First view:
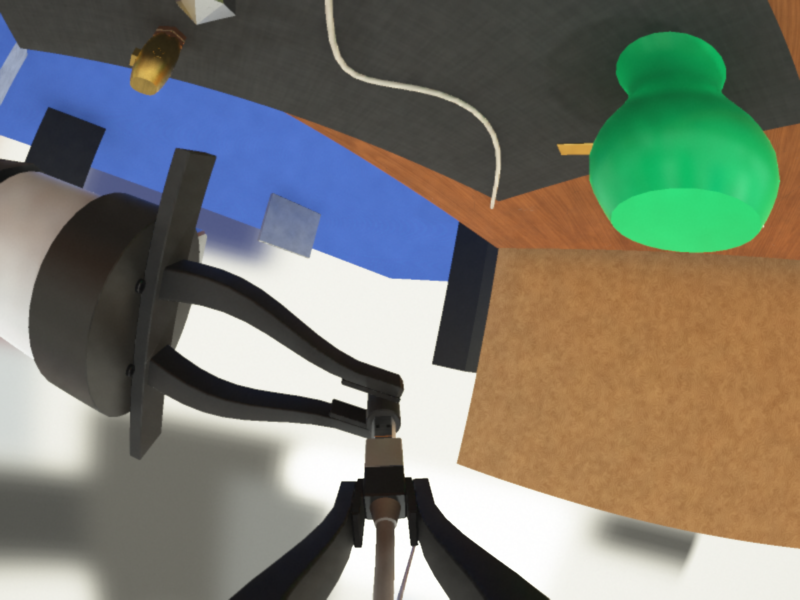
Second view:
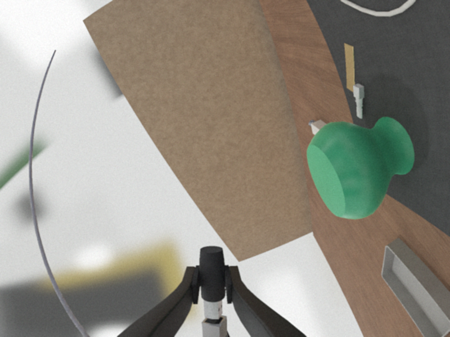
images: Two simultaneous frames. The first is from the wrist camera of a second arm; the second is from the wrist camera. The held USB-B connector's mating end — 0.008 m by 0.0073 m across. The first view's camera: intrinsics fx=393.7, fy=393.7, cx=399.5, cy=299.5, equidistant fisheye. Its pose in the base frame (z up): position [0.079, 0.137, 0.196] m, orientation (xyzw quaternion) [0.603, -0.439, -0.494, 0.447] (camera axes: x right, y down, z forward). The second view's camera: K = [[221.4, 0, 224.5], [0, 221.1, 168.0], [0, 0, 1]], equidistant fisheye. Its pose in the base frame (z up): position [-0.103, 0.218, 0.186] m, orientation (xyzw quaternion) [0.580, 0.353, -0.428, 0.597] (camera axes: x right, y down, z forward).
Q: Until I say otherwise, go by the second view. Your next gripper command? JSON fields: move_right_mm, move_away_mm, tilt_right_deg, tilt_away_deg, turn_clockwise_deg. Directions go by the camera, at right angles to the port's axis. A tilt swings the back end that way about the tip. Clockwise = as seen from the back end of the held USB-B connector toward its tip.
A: {"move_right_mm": 0.0, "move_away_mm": 0.1, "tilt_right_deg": 0, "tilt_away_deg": 0, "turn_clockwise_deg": 0}
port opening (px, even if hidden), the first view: (384, 451)
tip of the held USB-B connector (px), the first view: (383, 445)
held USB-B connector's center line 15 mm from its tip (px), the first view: (383, 419)
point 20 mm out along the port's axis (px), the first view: (383, 416)
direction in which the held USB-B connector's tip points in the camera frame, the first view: [0.04, 0.28, -0.96]
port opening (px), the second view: (214, 319)
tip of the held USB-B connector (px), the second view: (214, 315)
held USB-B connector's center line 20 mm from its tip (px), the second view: (212, 283)
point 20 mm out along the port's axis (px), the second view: (213, 288)
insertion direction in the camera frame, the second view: [0.02, 1.00, -0.04]
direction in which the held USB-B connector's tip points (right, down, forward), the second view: [0.02, 1.00, -0.04]
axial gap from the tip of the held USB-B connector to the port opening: 3.2 mm
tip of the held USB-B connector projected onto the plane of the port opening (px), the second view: (214, 319)
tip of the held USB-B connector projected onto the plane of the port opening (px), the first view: (383, 451)
